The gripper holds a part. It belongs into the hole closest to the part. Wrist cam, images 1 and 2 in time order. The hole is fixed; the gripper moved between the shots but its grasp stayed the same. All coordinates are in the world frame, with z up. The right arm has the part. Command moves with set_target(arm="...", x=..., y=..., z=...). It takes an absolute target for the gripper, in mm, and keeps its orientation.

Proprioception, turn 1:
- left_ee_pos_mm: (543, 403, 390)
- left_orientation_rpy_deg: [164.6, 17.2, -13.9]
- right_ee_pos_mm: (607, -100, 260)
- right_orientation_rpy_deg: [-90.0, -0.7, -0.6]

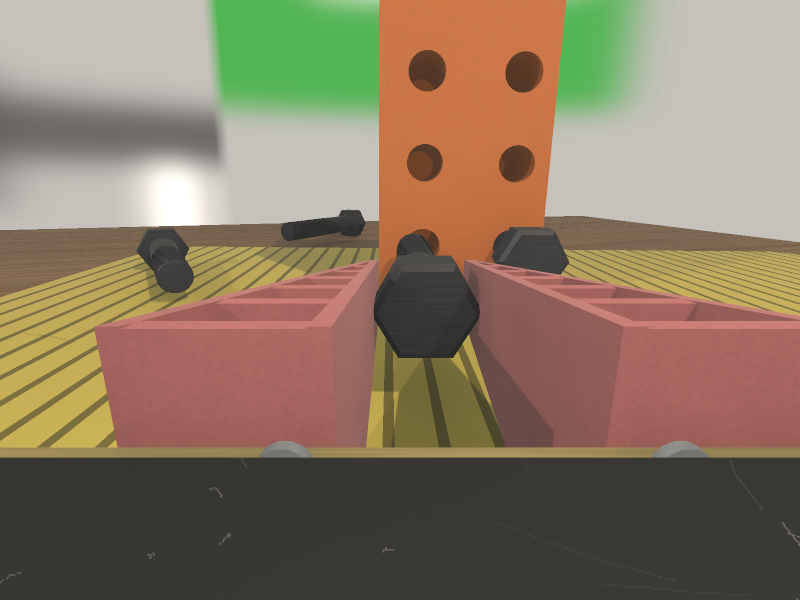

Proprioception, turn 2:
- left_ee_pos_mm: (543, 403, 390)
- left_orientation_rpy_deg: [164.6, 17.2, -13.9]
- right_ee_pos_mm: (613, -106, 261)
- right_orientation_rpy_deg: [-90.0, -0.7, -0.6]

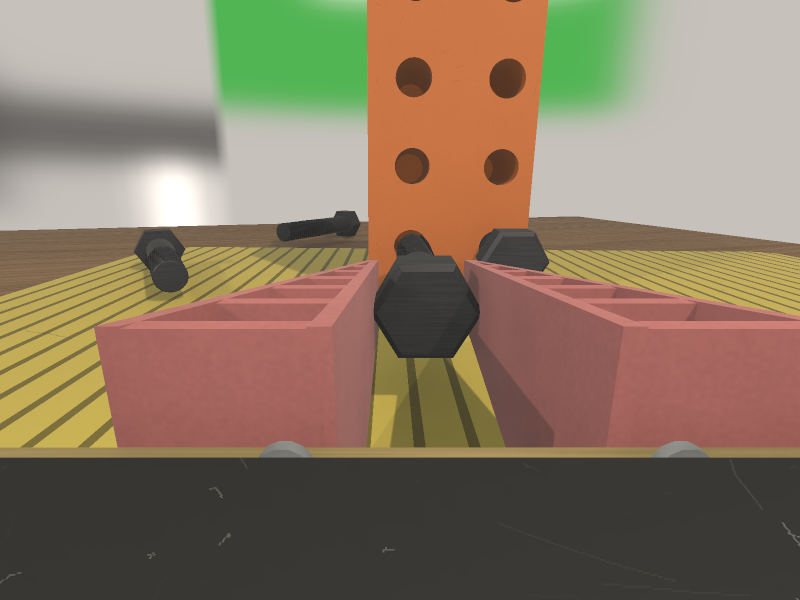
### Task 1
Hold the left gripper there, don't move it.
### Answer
set_target(arm="left", x=543, y=403, z=390)
